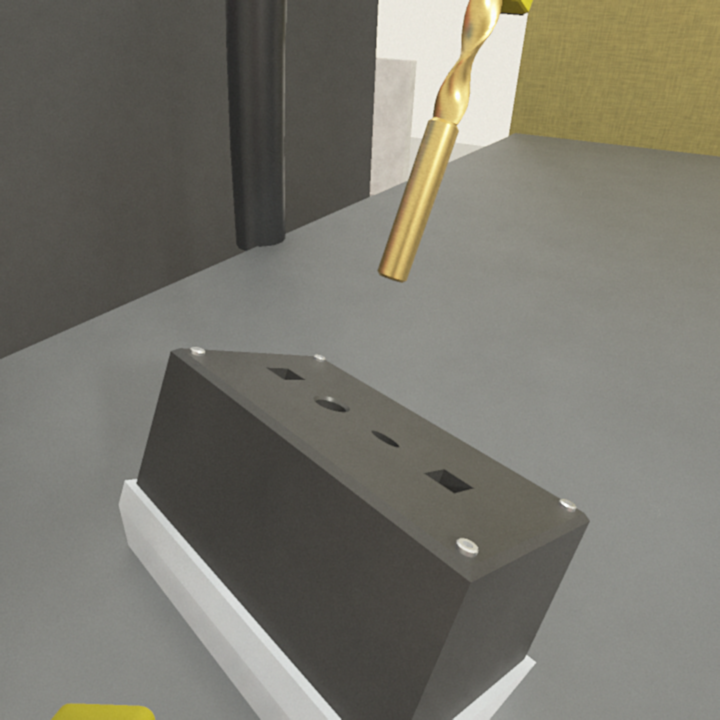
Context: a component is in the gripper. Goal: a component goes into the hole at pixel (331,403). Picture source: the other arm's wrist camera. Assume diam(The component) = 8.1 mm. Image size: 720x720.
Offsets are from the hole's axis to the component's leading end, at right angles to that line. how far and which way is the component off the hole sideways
4.4 mm right
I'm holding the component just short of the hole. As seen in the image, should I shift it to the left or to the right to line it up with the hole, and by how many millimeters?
To the left, 4.4 mm
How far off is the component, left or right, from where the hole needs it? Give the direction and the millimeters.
4.4 mm right
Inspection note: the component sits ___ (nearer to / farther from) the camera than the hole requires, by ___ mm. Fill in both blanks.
Nearer to, 12.2 mm
